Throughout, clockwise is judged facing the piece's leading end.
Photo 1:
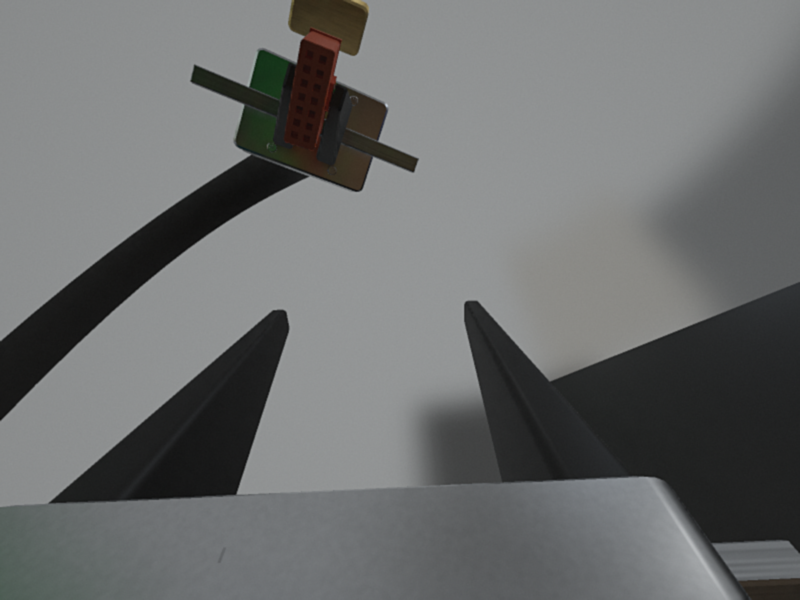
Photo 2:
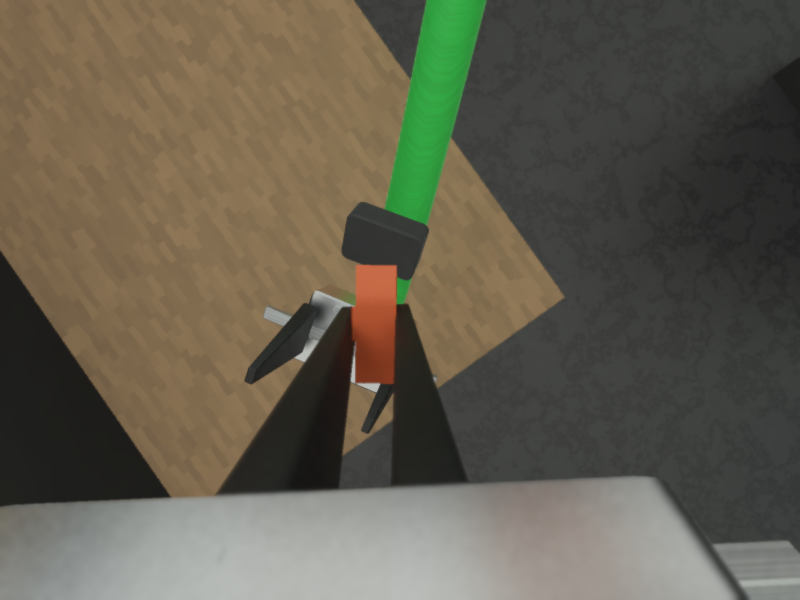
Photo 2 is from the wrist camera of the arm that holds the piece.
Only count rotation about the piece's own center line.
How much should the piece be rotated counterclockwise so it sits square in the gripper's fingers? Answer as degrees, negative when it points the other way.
-4
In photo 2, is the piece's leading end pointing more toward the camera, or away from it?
Away
